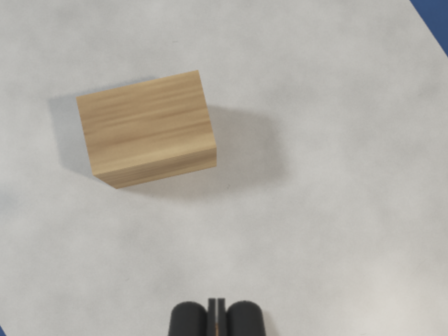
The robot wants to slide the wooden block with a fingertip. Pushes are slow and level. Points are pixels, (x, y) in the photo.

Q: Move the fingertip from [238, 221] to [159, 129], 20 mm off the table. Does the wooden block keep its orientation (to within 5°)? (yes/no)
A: no
